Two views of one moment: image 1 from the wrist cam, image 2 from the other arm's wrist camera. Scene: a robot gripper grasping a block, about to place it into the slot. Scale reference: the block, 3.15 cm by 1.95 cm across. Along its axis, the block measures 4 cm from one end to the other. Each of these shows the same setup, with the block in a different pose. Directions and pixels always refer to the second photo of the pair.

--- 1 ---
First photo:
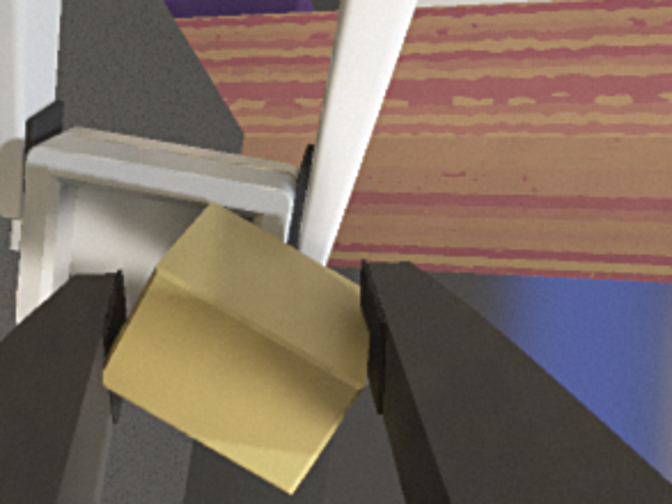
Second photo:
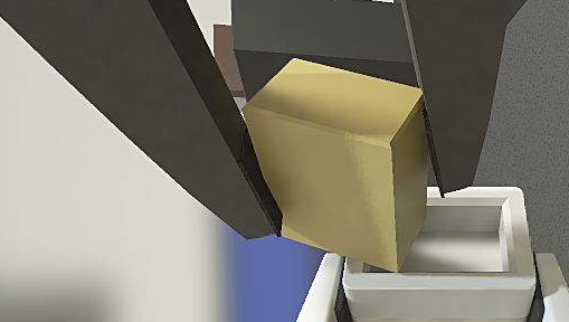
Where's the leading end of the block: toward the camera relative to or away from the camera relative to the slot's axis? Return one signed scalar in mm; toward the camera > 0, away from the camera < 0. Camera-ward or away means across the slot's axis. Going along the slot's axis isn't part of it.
-4
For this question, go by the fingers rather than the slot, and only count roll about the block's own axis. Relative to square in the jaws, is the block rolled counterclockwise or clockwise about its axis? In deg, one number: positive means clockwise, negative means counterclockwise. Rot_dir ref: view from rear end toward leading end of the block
+31
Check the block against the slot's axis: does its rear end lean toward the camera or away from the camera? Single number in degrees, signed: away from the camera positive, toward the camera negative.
0

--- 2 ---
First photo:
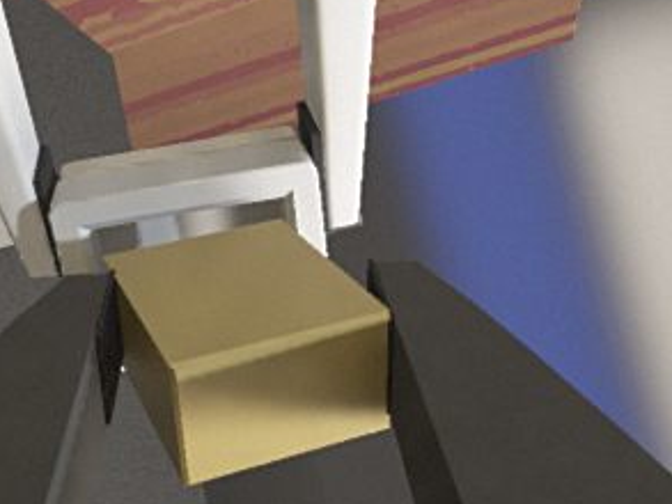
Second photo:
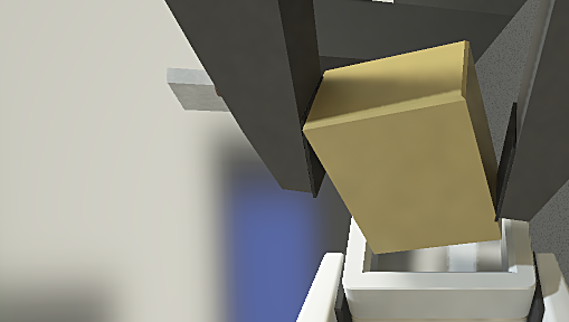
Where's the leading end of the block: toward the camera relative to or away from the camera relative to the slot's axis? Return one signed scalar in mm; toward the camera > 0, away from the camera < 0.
0
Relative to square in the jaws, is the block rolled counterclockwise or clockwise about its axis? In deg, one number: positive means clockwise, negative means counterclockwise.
-2
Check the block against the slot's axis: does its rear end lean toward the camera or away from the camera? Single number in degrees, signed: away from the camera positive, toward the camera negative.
+1
